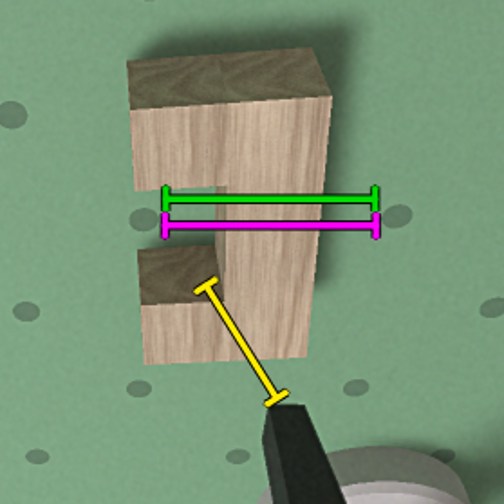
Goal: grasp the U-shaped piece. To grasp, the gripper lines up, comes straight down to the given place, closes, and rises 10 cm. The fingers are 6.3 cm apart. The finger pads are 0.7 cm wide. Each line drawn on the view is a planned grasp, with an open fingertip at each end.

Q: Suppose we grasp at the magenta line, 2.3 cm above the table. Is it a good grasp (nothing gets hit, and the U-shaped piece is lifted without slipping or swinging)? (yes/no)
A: yes
